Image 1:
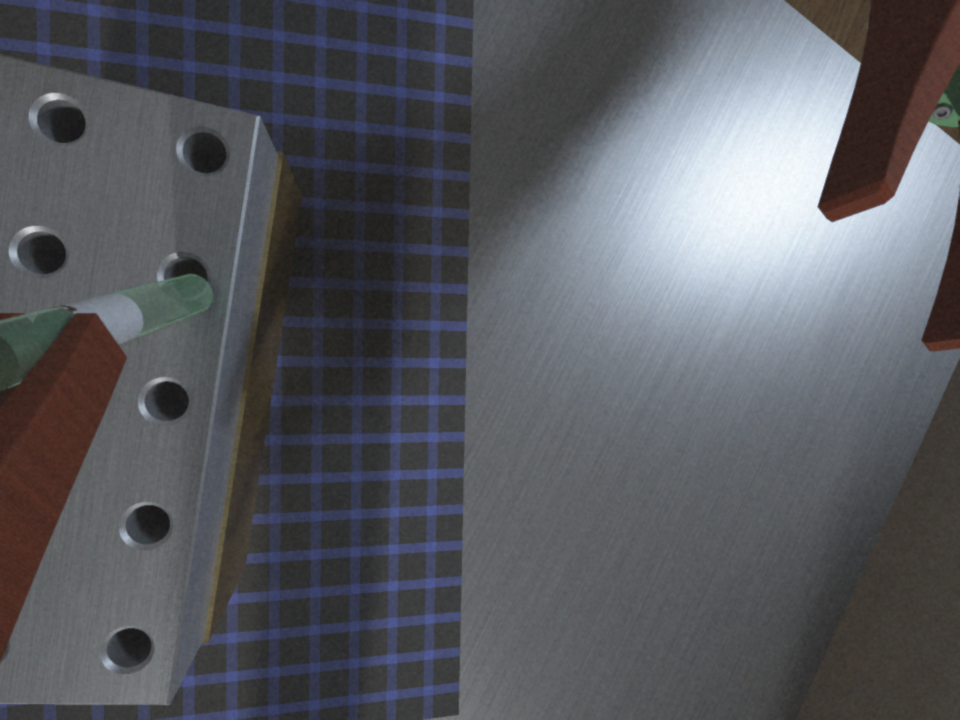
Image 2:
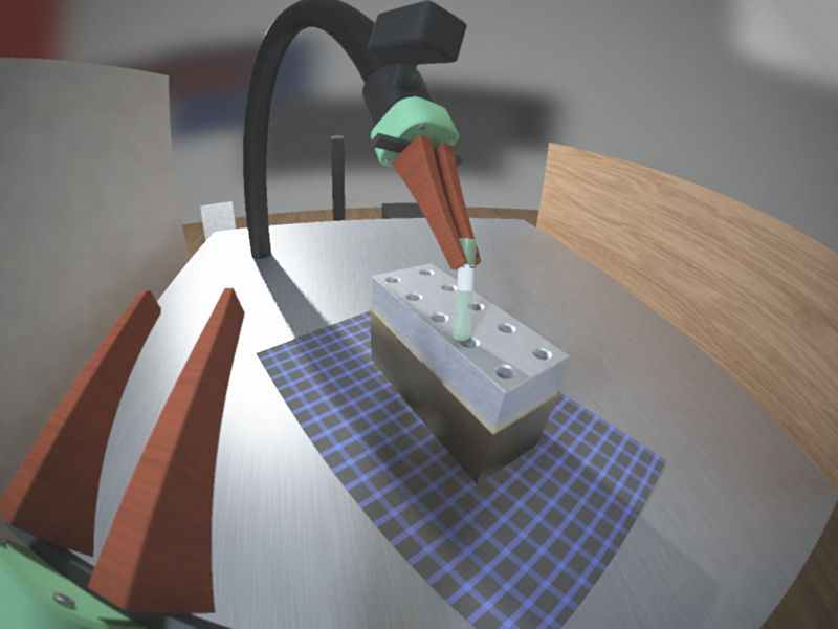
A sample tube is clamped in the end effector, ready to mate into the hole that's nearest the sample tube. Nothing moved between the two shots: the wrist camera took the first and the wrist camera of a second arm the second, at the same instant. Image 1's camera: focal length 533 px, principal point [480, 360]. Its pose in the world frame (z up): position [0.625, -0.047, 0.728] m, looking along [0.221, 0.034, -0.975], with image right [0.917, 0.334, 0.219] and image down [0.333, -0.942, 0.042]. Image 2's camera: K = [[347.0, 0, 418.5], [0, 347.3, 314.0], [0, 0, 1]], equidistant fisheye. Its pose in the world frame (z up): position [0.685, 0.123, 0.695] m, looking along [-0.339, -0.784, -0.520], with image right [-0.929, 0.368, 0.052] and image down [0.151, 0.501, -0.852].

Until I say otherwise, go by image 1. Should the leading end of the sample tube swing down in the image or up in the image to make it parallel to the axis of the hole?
down
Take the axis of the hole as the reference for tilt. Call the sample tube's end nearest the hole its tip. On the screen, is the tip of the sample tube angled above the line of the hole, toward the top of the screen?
Yes
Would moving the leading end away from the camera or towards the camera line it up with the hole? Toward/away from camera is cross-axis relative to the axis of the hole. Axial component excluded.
away
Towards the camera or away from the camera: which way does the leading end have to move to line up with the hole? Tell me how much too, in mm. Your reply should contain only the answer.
away, 5 mm
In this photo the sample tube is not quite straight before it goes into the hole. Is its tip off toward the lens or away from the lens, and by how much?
Toward the lens, 7.8°
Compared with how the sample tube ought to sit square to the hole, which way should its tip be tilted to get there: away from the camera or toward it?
Away from the camera
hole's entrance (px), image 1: [184, 276]
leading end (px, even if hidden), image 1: [195, 293]
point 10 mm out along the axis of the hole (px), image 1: [173, 272]
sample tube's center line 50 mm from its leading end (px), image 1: [73, 332]
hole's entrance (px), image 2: [469, 341]
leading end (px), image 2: [461, 338]
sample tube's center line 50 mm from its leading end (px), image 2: [466, 268]
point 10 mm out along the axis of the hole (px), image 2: [471, 330]
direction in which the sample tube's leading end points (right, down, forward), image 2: [-0.05, 0.97, 0.22]
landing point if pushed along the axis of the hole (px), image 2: [461, 340]
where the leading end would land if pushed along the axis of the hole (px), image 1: [197, 293]
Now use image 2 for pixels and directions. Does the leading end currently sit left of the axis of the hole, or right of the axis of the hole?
left
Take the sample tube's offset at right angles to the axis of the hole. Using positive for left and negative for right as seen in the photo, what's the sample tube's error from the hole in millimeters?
+6 mm
